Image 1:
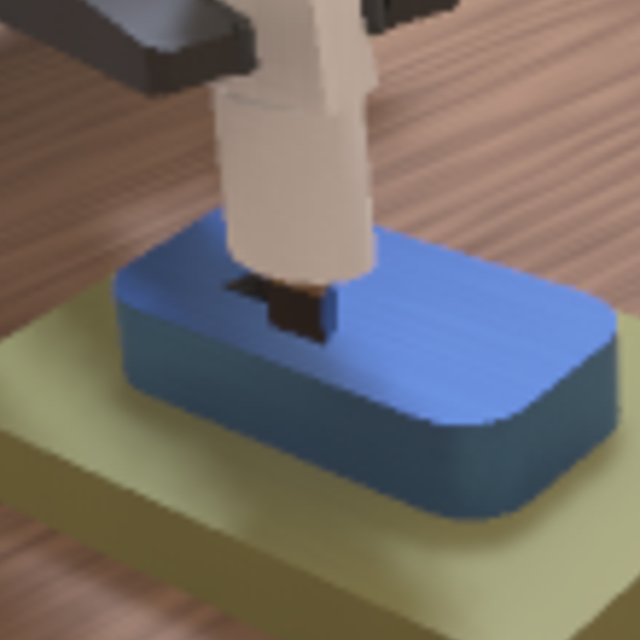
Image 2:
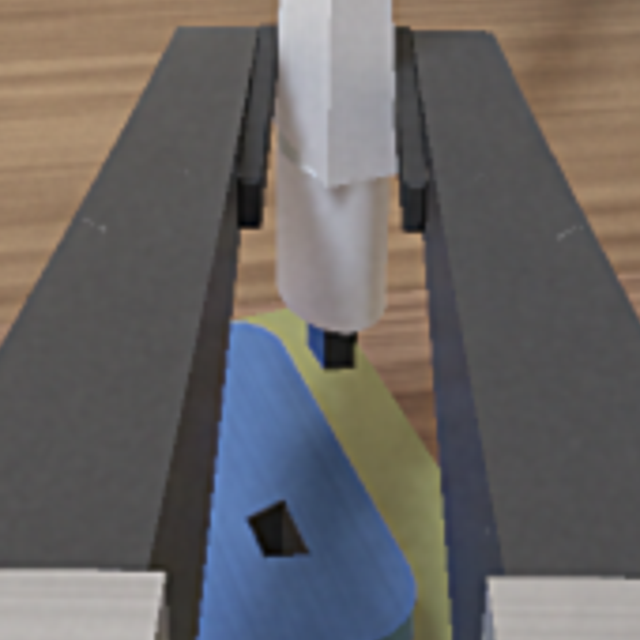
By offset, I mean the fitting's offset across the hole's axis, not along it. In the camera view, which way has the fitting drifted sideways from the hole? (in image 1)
To the right
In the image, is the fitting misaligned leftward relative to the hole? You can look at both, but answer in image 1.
No
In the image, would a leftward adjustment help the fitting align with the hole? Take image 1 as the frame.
Yes
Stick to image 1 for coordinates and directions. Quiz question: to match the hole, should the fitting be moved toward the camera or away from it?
Away from it
